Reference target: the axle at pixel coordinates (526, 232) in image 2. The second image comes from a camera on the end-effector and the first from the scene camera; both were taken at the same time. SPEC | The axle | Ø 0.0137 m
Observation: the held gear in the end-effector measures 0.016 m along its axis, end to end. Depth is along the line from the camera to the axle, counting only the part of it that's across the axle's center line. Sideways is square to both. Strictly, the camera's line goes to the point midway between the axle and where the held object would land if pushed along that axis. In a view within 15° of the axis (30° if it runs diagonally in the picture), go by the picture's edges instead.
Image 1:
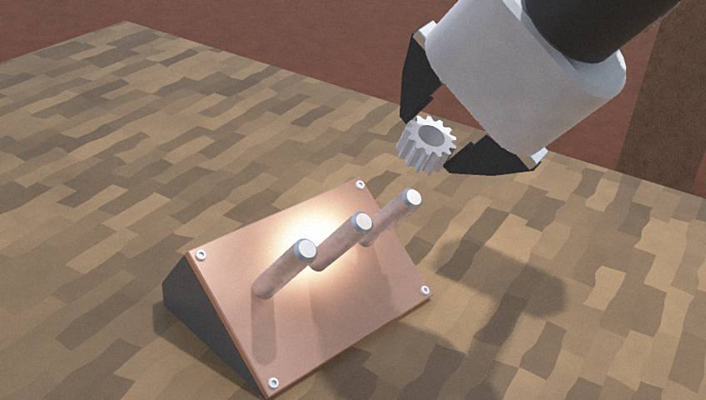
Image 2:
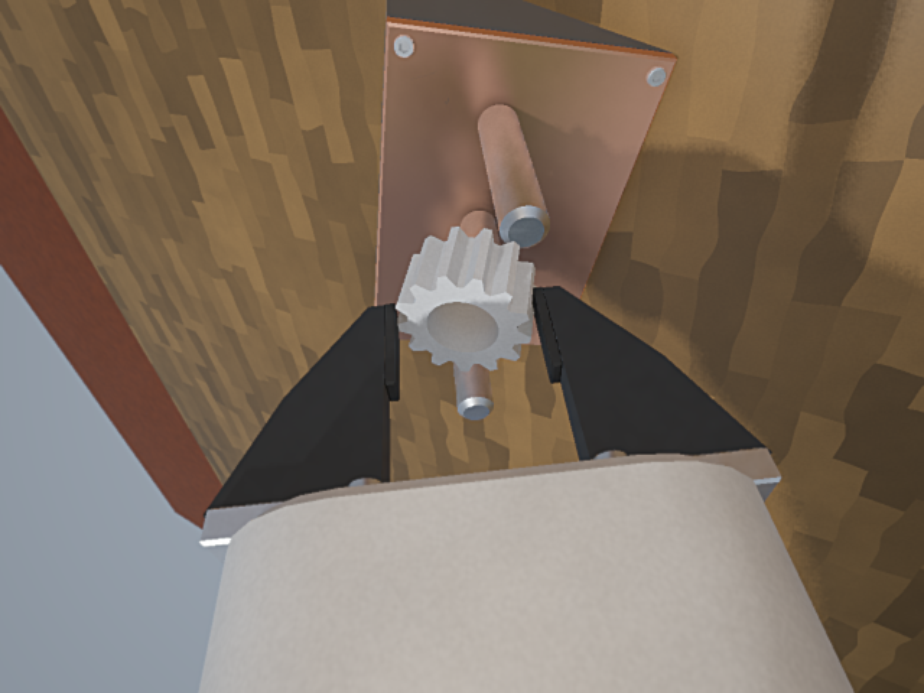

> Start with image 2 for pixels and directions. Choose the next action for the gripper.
Swing the held gear's back end 14 degrees right, pivoting on its leading end. Move the held gear 15.1 mm right and 7.2 mm away from the camera. Then slide it straight on.
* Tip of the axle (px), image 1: [414, 197]
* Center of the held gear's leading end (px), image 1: [420, 154]
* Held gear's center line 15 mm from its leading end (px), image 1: [430, 136]
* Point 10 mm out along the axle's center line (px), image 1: [423, 189]
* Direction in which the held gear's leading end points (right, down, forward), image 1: [-0.30, 0.60, 0.74]
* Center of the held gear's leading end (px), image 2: [473, 278]
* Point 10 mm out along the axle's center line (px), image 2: [532, 256]
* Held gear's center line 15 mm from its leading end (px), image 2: [462, 325]
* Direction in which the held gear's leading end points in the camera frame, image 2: [0.16, -0.75, 0.65]
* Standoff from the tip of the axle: 21.6 mm
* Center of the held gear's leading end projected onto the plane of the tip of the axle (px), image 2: [465, 223]
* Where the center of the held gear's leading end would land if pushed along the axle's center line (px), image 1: [400, 172]
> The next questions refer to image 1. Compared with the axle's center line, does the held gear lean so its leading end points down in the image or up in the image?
Down
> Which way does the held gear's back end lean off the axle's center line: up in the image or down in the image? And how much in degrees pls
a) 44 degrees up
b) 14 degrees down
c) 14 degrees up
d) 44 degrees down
c
